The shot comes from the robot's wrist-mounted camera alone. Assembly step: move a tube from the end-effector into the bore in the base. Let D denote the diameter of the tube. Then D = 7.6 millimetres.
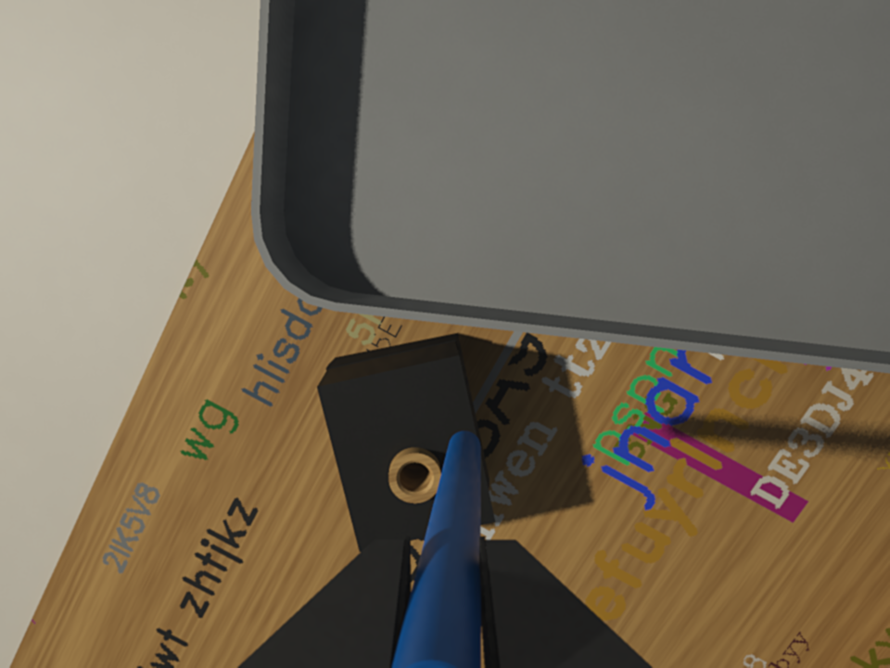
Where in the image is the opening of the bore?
[415, 478]
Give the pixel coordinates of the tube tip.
[464, 446]
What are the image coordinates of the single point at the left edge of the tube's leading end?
[448, 447]
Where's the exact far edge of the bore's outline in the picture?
[416, 493]
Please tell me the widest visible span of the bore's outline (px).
32 px
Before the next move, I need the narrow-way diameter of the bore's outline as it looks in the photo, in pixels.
30 px
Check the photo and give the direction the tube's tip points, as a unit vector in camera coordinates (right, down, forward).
[0.05, -0.02, 1.00]
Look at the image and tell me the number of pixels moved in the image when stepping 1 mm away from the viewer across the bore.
3.4
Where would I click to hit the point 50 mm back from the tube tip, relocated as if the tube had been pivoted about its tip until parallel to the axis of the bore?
[485, 547]
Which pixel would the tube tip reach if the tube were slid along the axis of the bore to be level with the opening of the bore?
[457, 413]
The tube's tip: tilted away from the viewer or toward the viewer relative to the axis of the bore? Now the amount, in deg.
Away, 9°
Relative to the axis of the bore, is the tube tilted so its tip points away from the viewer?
Yes
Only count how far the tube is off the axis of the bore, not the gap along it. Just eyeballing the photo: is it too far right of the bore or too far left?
It's too far right.
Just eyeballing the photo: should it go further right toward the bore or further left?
It should go further left.
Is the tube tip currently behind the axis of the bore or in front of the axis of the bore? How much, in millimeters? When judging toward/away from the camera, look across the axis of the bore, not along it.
In front, 18.0 mm
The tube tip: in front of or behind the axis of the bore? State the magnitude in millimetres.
In front, 18.0 mm
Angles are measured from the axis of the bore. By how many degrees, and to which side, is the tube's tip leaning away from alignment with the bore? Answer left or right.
5 degrees, right
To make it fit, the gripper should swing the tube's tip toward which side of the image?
Left
